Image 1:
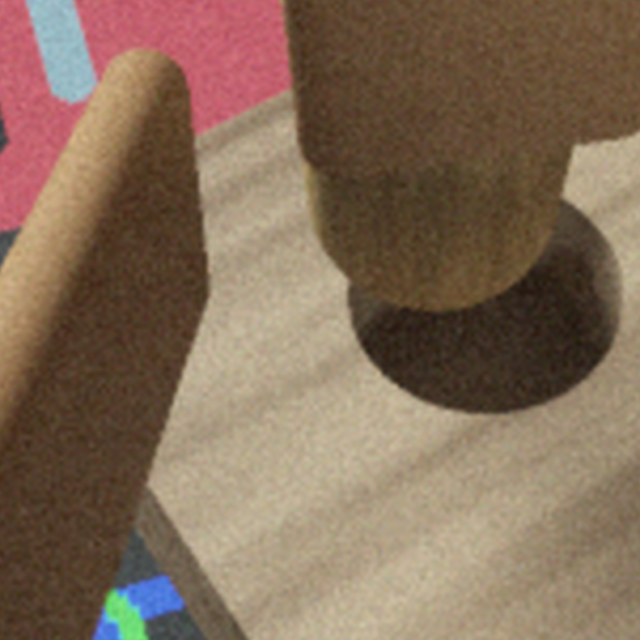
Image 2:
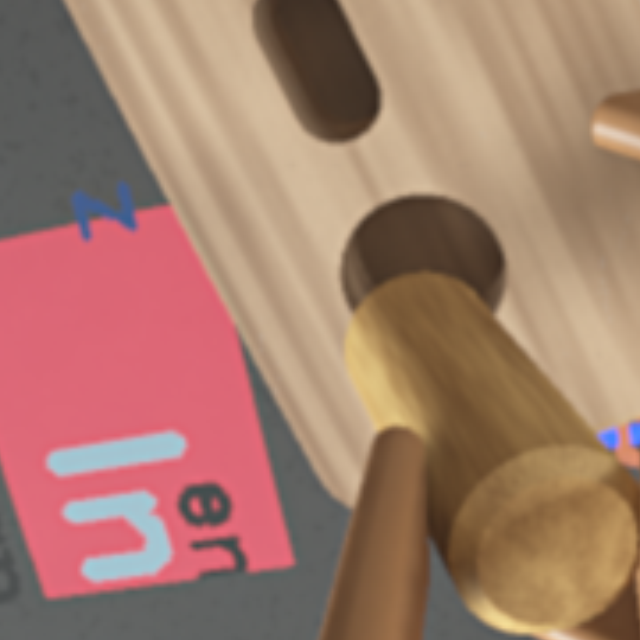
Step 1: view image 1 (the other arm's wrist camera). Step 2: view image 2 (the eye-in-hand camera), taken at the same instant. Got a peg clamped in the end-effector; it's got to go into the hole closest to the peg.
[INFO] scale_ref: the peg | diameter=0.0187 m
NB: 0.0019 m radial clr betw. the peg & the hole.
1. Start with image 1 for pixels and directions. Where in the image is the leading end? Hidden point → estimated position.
(433, 196)
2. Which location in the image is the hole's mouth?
(486, 292)
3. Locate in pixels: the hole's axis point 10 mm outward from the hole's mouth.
(487, 222)
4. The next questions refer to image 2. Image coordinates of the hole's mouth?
(423, 275)
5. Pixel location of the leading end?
(416, 340)
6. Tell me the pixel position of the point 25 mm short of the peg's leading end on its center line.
(466, 415)
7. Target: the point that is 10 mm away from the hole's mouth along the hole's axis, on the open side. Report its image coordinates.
(417, 296)
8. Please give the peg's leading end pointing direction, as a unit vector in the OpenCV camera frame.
[-0.30, -0.45, 0.84]
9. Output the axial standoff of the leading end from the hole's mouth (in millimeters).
14.7
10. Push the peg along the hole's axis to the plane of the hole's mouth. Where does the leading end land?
(424, 304)
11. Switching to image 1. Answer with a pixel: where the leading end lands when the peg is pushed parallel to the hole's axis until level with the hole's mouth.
(435, 300)
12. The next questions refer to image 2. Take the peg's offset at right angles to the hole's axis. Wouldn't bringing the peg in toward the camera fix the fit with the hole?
Yes
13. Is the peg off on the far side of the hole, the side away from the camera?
Yes
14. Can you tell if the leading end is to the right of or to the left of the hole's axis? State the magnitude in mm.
1.2 mm right
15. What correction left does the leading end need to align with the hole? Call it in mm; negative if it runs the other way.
+1.2
